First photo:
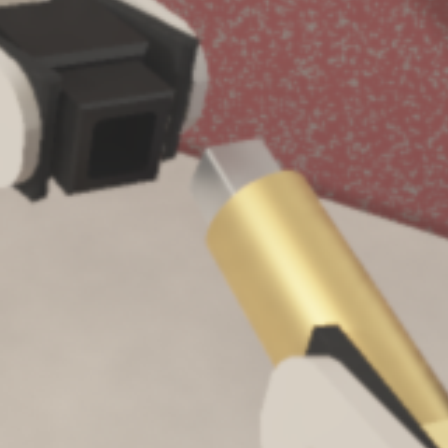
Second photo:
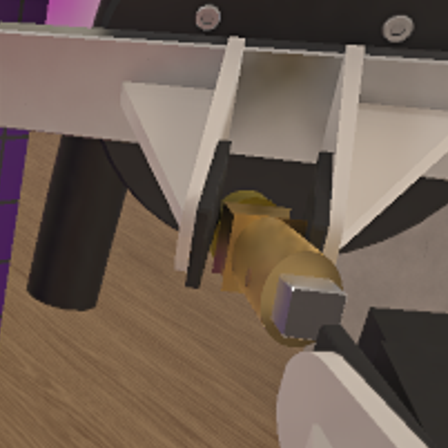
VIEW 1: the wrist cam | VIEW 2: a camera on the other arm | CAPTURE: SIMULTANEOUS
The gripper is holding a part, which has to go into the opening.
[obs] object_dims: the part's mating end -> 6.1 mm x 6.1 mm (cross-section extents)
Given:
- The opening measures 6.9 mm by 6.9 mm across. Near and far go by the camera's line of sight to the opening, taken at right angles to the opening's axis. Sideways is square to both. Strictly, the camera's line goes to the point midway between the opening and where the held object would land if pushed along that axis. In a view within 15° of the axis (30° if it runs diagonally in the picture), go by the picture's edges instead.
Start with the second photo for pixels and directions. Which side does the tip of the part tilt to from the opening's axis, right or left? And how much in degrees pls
7.7° right

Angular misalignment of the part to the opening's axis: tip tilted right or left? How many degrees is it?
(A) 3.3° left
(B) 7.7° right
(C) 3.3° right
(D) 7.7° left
B

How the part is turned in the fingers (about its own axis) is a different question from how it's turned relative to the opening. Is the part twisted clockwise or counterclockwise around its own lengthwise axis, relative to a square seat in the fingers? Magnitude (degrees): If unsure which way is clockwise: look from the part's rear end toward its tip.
1.0° clockwise

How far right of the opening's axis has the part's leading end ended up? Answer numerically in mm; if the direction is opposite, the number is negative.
-7.1

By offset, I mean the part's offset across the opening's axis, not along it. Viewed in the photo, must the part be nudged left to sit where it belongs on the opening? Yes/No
No

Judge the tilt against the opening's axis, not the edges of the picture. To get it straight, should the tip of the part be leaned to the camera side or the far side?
Lean it 15.8° to the far side.

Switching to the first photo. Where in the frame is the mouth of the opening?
(121, 146)

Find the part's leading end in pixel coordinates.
(223, 163)

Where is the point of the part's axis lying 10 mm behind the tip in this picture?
(271, 241)

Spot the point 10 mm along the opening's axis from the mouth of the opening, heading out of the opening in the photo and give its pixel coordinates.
(172, 196)

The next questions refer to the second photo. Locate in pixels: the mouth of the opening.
(407, 349)

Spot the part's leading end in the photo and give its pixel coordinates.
(314, 315)

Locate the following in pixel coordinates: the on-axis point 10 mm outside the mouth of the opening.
(381, 299)

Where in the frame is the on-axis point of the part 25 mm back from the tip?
(272, 267)

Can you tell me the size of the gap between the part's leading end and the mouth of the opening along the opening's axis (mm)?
5.6

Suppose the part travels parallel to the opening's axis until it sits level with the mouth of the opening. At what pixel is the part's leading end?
(325, 344)

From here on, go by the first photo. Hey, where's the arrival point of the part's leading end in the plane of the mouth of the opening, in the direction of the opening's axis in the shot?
(193, 136)

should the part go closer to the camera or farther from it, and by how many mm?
closer to the camera, 6.1 mm

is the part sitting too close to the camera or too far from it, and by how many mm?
too far from the camera, 6.1 mm
